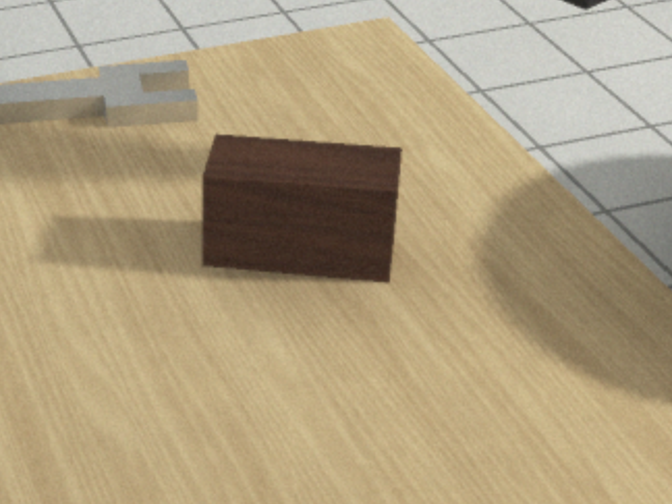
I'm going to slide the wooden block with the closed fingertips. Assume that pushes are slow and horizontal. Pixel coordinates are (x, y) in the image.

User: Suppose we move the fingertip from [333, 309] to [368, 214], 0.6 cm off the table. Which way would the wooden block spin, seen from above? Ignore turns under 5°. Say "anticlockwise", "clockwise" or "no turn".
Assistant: anticlockwise
